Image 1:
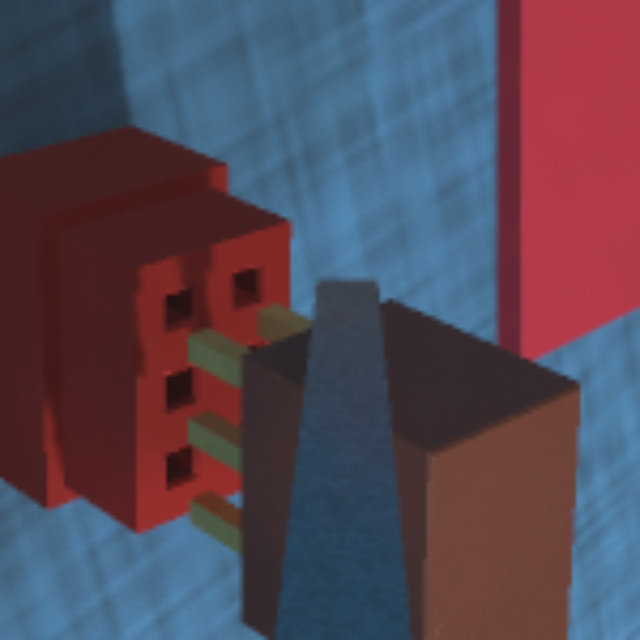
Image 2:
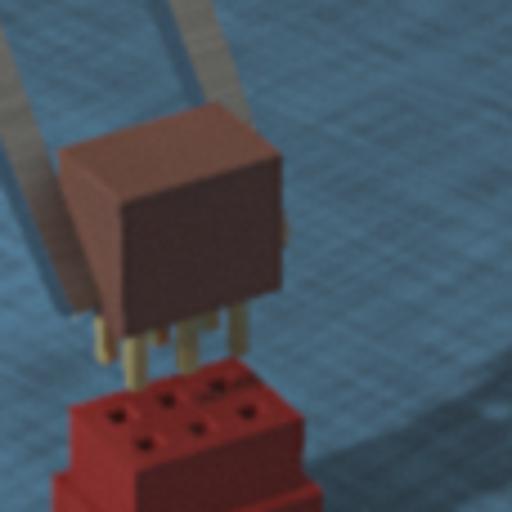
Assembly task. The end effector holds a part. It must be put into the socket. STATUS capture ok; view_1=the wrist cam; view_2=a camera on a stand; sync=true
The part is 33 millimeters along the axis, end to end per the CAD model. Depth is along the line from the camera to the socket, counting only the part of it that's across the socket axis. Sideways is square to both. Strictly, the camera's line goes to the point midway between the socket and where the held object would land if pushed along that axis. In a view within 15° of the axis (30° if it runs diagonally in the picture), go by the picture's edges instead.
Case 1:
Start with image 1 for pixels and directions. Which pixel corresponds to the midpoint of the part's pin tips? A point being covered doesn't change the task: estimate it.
(233, 412)
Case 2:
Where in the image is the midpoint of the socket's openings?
(215, 375)
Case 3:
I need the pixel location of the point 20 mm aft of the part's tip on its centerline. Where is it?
(388, 498)
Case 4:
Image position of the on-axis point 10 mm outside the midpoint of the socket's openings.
(285, 413)
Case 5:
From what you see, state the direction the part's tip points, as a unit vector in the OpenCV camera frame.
[-0.66, -0.22, 0.72]
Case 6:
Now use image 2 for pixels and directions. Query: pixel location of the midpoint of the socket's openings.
(185, 411)
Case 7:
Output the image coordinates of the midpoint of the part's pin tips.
(173, 355)
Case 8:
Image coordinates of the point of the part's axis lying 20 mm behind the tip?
(171, 232)
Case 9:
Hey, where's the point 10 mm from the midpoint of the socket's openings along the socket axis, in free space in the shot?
(185, 351)
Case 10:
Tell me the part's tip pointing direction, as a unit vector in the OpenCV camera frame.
[0.06, 0.85, 0.53]
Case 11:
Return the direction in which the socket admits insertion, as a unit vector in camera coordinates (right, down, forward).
[0.06, 0.85, 0.53]
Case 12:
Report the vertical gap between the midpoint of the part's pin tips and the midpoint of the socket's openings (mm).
7.2
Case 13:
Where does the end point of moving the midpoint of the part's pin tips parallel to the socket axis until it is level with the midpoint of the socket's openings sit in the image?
(173, 398)
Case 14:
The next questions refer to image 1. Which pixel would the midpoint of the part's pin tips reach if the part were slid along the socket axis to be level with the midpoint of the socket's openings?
(184, 385)
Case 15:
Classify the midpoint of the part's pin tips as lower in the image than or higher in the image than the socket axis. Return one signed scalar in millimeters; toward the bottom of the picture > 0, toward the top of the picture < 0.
+2.1
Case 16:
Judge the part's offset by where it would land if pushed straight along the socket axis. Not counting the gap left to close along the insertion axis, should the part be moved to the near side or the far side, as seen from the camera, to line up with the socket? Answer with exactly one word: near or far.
far
